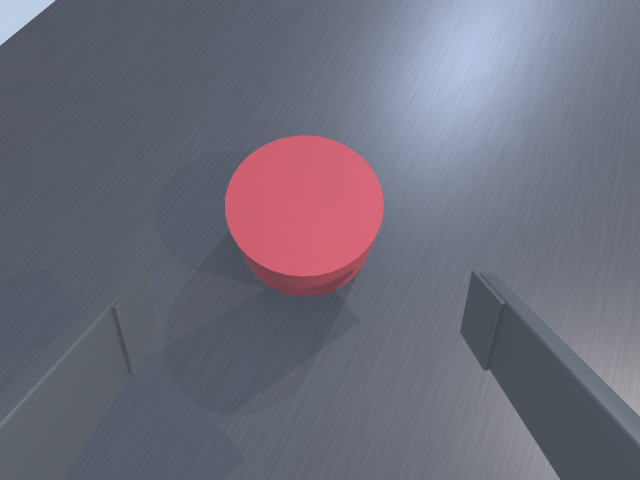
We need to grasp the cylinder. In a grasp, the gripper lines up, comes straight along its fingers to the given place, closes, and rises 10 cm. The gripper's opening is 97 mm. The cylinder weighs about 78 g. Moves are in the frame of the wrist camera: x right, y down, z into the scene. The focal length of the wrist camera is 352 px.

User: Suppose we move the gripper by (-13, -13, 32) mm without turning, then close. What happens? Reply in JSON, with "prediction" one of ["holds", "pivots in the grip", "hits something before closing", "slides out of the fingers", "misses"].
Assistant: {"prediction": "holds"}
